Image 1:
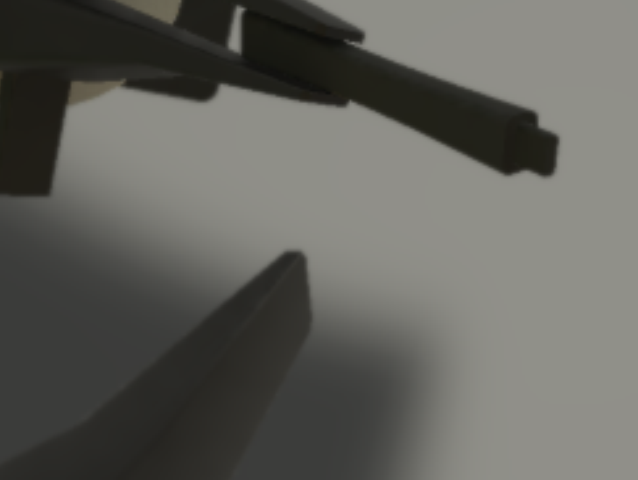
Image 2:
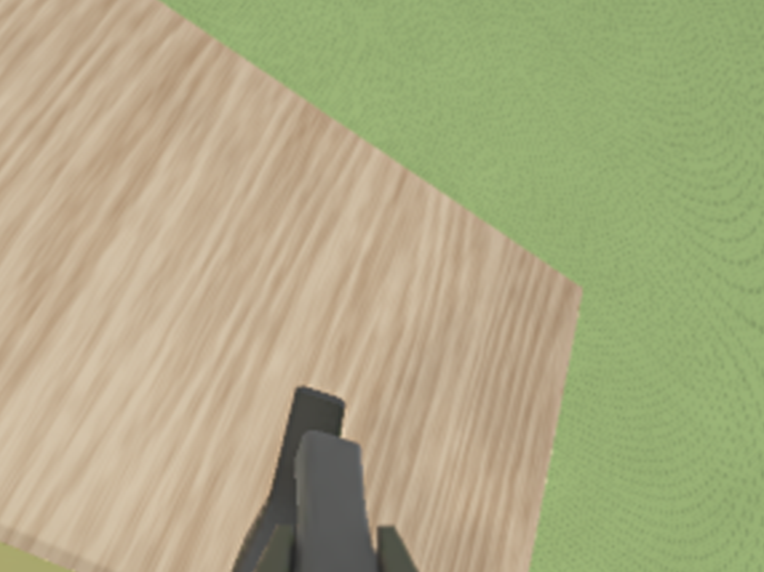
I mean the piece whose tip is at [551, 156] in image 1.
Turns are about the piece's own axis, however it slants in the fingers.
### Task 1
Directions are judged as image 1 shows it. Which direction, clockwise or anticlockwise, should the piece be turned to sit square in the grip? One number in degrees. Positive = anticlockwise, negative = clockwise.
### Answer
-17
